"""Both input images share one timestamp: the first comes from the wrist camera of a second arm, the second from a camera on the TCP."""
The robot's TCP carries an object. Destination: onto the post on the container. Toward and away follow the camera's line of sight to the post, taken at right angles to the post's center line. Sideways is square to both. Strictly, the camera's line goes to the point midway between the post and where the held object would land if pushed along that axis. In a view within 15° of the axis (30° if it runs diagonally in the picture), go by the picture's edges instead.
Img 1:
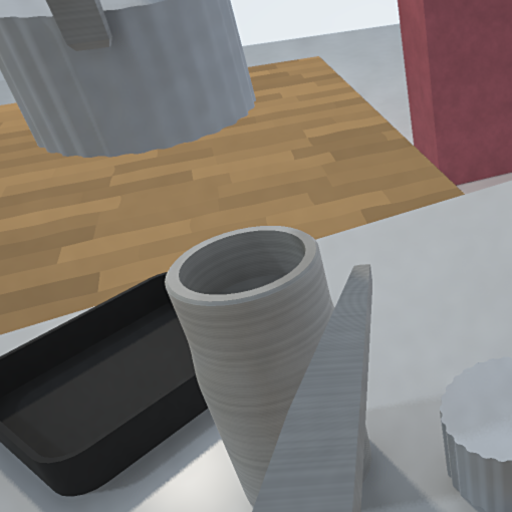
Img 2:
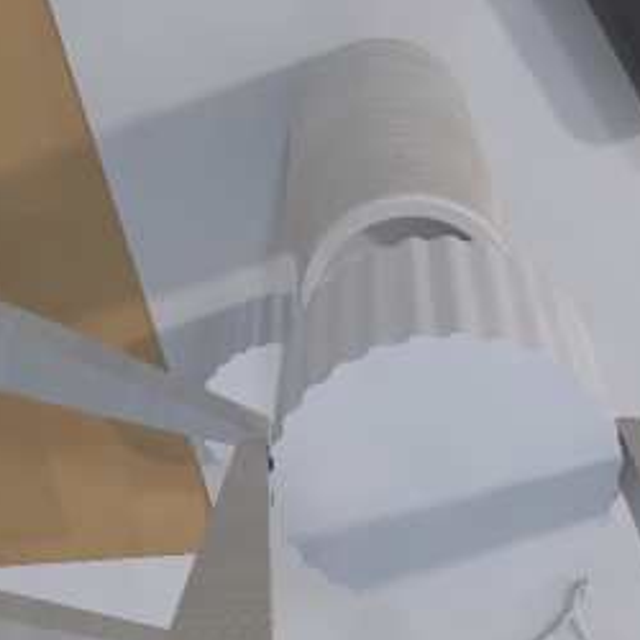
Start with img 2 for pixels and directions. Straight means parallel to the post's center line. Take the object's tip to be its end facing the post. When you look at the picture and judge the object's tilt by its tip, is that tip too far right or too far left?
The tip is too far right.
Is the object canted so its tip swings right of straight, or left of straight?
Right
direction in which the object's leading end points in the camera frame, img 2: [-0.01, -0.63, 0.78]
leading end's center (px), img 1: (151, 115)
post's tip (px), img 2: (407, 300)
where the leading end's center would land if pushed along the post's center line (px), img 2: (411, 252)
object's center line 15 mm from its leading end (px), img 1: (129, 55)
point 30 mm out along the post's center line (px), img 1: (214, 169)
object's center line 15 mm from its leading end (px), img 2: (439, 429)
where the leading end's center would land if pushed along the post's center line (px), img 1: (206, 267)
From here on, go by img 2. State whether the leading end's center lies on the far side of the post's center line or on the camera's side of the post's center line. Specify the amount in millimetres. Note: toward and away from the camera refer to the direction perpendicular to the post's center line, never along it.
10.7 mm to the camera's side
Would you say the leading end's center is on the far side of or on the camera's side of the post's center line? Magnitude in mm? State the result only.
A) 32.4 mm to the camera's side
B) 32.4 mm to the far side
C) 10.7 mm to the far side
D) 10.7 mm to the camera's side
D
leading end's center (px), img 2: (434, 378)
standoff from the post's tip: 47.1 mm
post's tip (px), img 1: (243, 259)
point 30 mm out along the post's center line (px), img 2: (419, 378)
